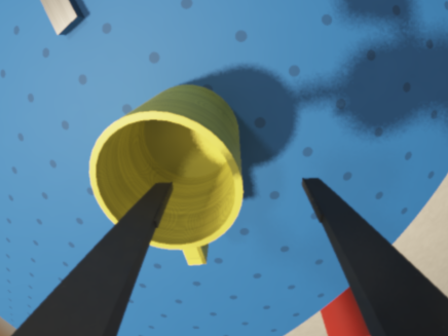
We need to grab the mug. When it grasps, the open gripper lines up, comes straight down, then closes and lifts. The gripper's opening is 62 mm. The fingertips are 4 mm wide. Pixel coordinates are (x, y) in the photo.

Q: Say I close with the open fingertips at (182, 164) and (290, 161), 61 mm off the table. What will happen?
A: It's held firmly, and lifts cleanly.
